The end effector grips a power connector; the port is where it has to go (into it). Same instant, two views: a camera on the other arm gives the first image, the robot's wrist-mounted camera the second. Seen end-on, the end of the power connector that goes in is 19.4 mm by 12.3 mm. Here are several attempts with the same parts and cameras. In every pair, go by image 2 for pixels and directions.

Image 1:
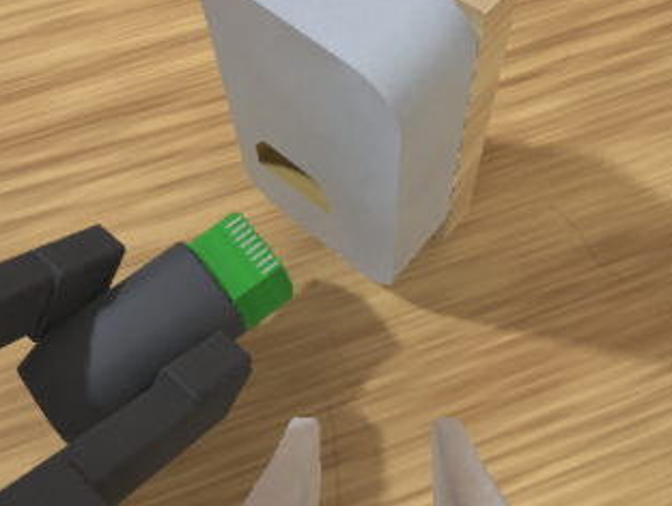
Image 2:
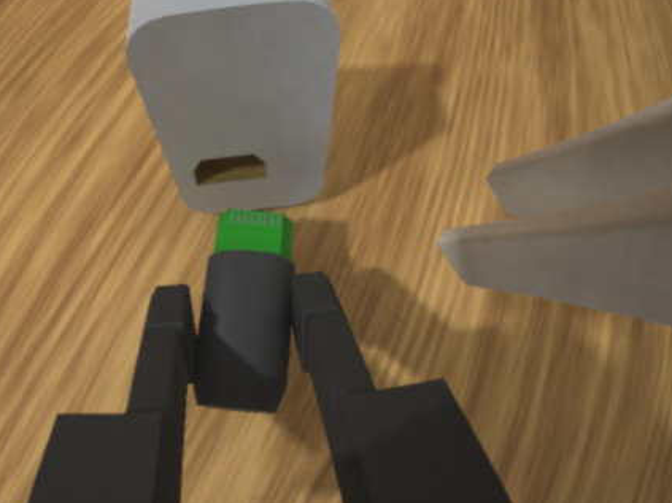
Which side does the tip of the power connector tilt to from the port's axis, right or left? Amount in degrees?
right, 11°
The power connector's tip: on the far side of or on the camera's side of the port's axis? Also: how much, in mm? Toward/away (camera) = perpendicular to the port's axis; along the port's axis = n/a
far side, 3 mm
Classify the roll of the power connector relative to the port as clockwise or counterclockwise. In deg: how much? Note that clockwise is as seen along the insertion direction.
clockwise, 3°
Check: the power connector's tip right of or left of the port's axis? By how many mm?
right, 6 mm
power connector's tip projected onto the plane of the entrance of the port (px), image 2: [250, 172]
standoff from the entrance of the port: 15 mm

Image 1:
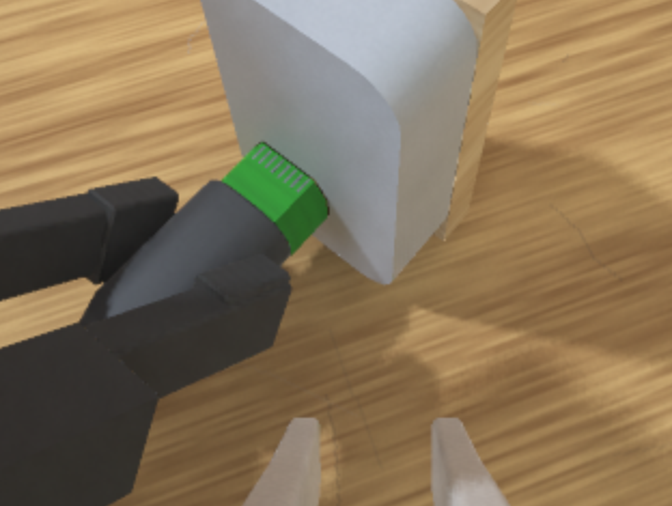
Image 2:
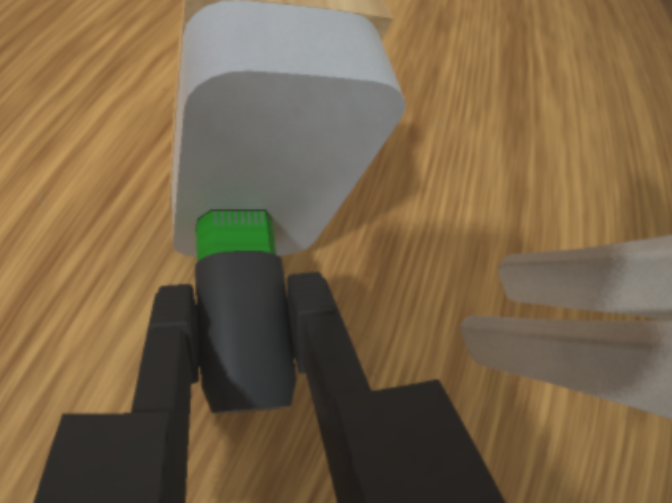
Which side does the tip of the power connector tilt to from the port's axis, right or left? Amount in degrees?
0°
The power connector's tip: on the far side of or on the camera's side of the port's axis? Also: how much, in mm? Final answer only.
0 mm
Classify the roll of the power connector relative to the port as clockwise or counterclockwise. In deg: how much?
0°
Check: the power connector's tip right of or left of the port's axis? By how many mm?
0 mm
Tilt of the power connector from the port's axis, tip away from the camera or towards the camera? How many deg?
0°
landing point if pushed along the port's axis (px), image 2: [234, 220]
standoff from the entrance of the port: 0 mm

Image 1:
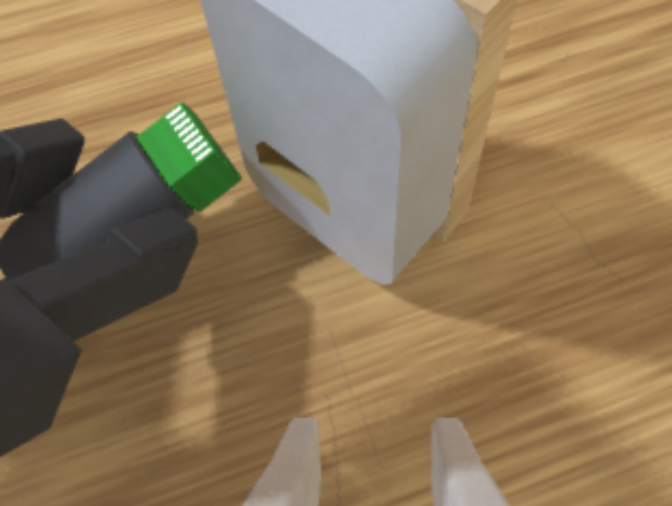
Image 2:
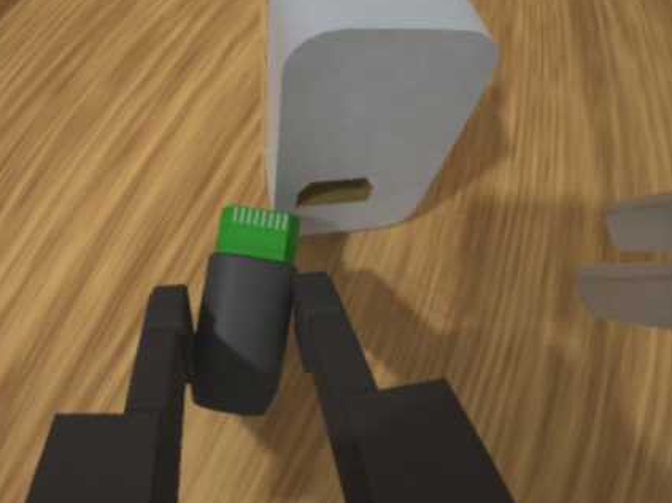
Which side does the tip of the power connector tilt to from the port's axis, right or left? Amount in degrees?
right, 17°
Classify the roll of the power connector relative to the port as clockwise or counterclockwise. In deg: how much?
0°
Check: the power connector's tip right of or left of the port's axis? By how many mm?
left, 19 mm
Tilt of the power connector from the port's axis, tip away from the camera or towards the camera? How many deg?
towards, 13°
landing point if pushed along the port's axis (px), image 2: [259, 199]
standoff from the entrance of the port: 4 mm

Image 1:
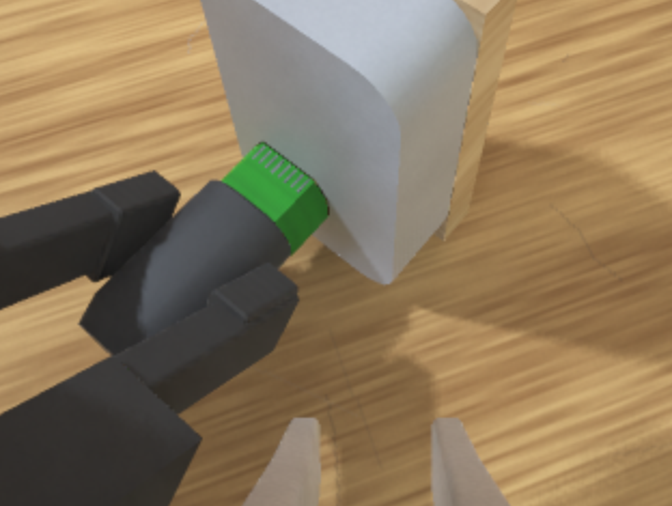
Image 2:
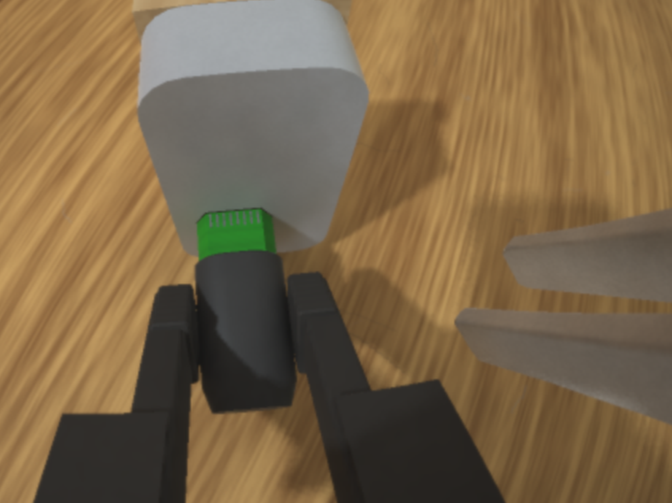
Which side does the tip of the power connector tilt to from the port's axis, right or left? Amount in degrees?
0°
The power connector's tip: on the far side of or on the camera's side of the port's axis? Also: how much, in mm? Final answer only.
0 mm
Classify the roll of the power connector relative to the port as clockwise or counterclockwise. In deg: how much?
0°
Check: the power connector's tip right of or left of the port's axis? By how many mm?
0 mm
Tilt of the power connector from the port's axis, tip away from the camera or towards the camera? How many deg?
0°
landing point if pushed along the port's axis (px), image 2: [234, 221]
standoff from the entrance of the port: 0 mm

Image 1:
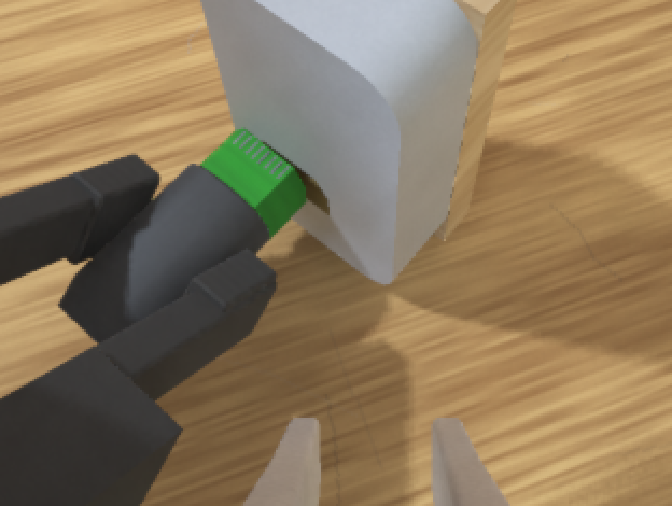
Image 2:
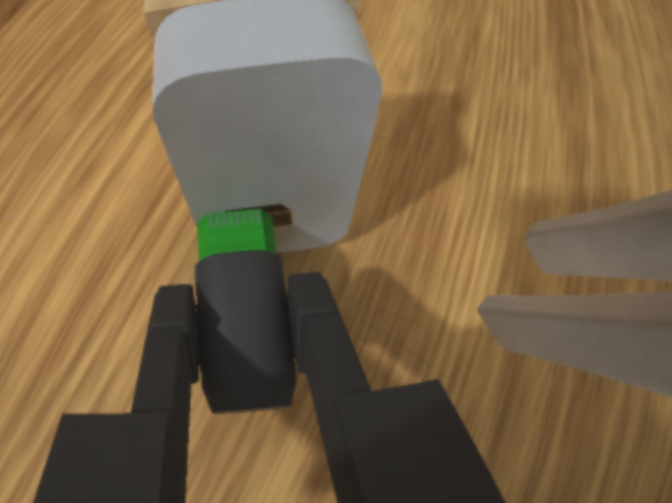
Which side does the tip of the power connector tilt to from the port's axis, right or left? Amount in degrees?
0°
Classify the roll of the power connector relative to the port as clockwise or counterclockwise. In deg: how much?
clockwise, 4°
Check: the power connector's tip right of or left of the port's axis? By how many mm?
left, 5 mm
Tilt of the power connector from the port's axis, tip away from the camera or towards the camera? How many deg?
towards, 1°
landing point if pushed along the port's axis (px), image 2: [234, 220]
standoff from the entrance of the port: 0 mm

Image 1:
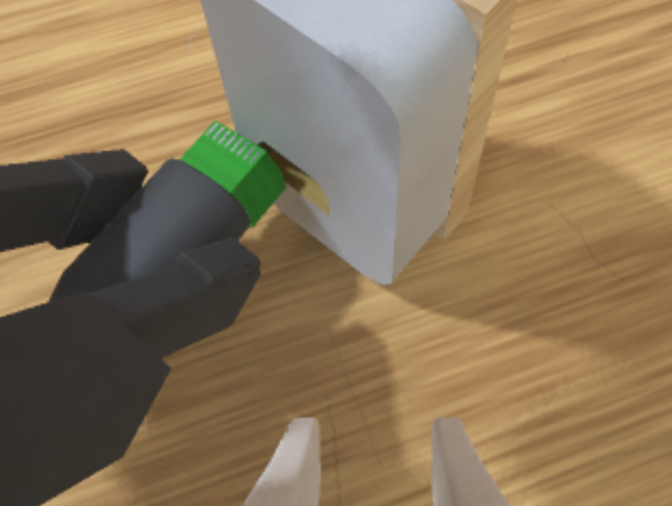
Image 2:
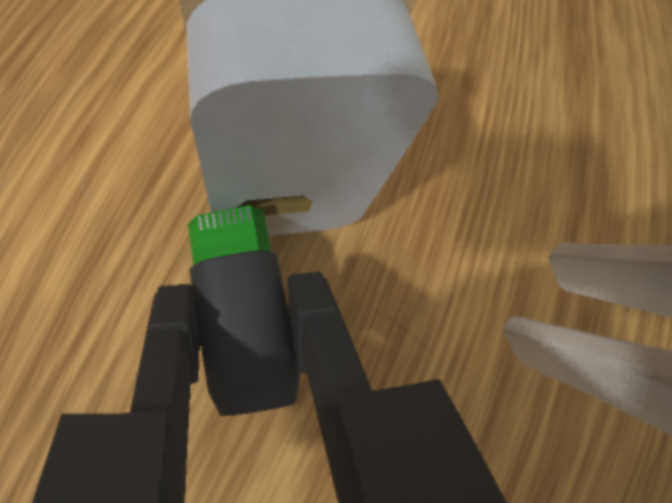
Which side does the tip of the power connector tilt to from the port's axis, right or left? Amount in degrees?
left, 4°
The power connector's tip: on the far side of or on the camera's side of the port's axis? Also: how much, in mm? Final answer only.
far side, 2 mm
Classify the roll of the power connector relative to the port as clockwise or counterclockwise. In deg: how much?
counterclockwise, 4°
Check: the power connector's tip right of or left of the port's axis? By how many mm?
left, 12 mm
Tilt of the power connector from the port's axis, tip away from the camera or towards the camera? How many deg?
0°
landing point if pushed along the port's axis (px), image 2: [225, 214]
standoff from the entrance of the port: 1 mm
